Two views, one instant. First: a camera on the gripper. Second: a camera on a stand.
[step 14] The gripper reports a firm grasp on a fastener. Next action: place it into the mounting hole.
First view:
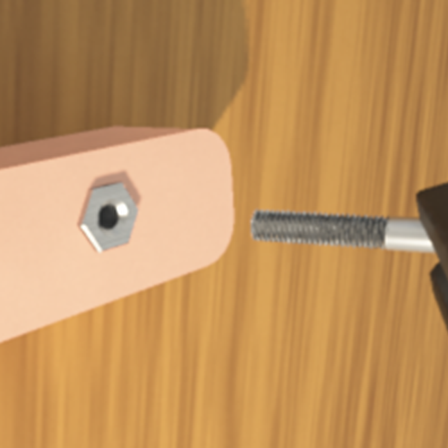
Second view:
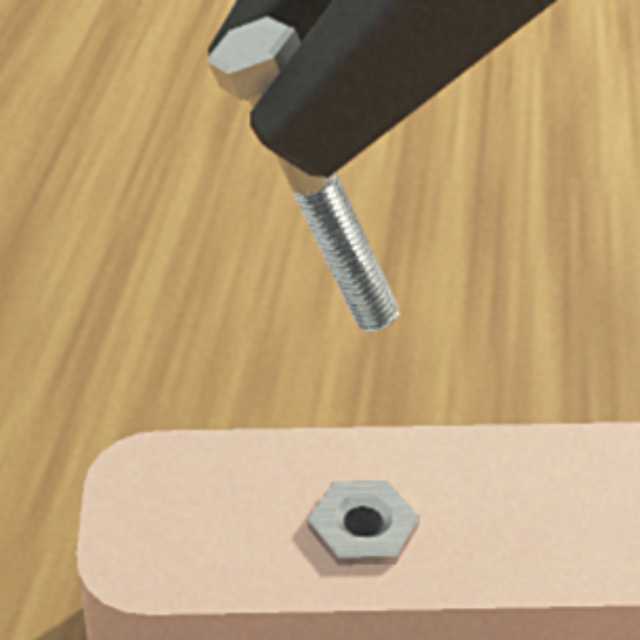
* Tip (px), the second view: (378, 317)
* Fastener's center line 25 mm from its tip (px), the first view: (398, 233)

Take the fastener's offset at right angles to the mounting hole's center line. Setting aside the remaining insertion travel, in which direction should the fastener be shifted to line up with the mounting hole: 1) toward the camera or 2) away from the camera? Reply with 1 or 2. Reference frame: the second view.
2

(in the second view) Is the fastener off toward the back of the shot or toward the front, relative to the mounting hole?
Toward the front

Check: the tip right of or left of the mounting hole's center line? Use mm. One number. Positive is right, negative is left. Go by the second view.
0
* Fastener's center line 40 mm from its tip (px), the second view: (261, 69)
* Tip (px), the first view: (255, 224)
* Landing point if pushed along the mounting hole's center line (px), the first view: (111, 201)
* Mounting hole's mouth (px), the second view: (363, 515)
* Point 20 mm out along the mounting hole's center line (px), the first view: (171, 228)

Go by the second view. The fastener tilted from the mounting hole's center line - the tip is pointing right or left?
Right

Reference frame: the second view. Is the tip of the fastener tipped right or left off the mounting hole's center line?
Right
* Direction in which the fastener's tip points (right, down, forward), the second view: [0.38, 0.74, 0.56]
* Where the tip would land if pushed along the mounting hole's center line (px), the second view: (365, 535)
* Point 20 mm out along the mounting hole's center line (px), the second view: (369, 422)
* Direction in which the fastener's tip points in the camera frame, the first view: [-0.88, -0.08, 0.47]
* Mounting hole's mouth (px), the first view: (112, 217)
